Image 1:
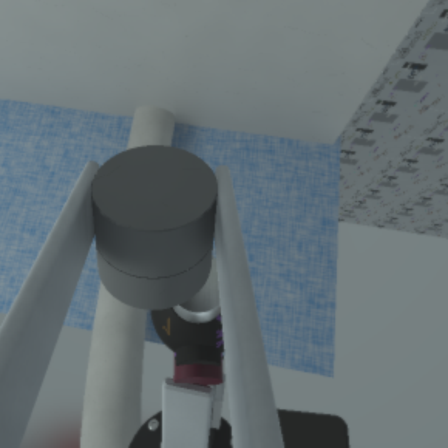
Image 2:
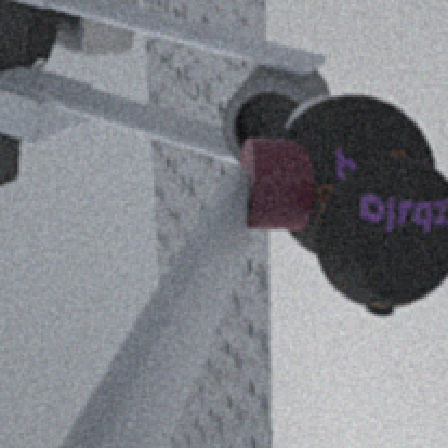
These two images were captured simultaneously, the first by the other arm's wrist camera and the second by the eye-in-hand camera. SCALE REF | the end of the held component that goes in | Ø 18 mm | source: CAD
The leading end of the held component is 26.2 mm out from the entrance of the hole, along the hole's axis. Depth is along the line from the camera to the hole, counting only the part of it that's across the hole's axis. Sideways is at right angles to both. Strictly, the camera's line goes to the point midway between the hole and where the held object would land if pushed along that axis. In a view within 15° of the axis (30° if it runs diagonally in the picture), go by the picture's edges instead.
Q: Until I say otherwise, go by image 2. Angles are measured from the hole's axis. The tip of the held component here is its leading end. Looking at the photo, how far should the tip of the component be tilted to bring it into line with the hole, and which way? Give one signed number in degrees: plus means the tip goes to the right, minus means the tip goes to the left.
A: 19°
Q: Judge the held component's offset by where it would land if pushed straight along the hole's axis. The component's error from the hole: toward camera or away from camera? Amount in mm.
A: Toward camera, 14.4 mm.
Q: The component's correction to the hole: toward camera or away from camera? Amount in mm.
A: Away from camera, 14.4 mm.
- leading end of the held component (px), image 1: [198, 281]
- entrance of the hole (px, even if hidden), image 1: [155, 259]
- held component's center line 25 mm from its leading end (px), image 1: [197, 306]
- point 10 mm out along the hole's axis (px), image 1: [155, 287]
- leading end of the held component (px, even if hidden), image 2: [323, 133]
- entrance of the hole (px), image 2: [272, 129]
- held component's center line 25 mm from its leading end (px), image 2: [356, 180]
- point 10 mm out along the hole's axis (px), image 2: [264, 143]
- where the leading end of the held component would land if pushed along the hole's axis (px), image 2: [334, 97]
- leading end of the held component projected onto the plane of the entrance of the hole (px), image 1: [202, 216]
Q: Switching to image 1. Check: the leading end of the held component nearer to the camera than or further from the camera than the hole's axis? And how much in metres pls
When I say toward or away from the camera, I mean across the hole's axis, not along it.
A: further, 0.0146 m
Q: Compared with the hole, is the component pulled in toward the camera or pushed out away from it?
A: Pushed out
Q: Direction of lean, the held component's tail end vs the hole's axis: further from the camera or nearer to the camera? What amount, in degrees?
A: further, 20°
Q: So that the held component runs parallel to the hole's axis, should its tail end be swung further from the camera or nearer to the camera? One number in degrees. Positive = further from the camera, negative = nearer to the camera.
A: -20
